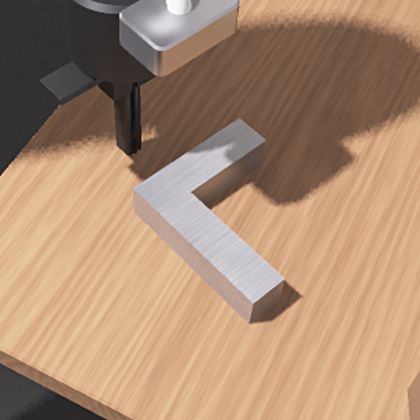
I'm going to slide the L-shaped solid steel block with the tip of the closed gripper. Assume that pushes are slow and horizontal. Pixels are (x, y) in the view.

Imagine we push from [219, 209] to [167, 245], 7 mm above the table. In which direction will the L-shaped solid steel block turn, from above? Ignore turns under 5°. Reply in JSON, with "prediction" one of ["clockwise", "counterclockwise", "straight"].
{"prediction": "straight"}
